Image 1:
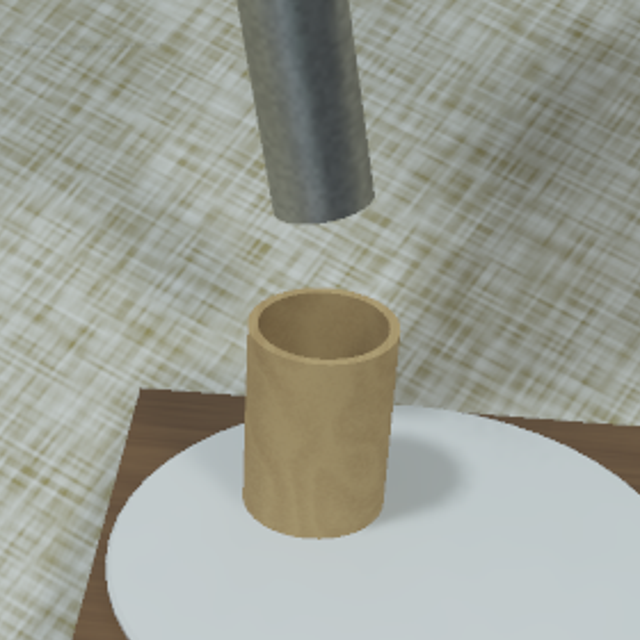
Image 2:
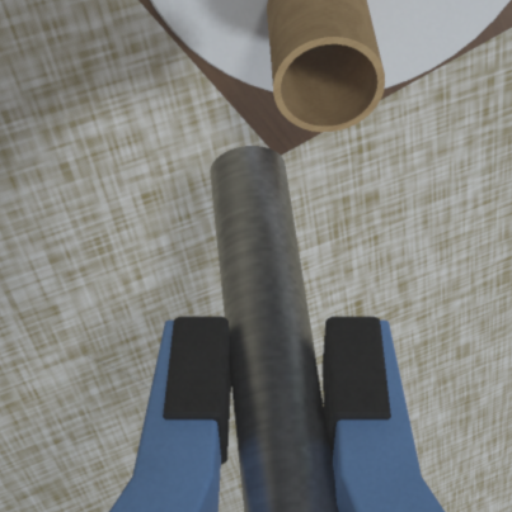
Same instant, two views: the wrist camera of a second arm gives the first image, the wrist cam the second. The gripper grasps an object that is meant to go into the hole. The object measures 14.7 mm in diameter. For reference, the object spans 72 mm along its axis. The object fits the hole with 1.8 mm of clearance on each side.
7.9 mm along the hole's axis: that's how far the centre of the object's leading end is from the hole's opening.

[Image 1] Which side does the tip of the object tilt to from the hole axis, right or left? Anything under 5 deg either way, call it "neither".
Right
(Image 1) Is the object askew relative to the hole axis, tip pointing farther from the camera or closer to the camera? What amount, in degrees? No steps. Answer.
3.7 deg closer
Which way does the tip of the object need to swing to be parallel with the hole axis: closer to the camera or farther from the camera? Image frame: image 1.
Farther
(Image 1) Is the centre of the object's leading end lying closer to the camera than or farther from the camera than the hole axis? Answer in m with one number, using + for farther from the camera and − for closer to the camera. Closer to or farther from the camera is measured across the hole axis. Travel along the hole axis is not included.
+0.0204
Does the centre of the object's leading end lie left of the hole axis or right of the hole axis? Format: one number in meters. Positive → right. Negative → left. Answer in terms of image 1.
-0.0011
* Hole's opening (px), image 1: [324, 325]
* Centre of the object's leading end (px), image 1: [323, 202]
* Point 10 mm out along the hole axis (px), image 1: [328, 257]
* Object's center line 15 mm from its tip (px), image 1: [307, 96]
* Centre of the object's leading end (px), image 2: [247, 170]
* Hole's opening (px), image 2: [329, 87]
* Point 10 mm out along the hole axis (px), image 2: [334, 120]
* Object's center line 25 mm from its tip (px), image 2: [262, 282]
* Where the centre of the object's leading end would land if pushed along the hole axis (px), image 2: [246, 144]
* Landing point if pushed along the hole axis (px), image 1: [320, 254]
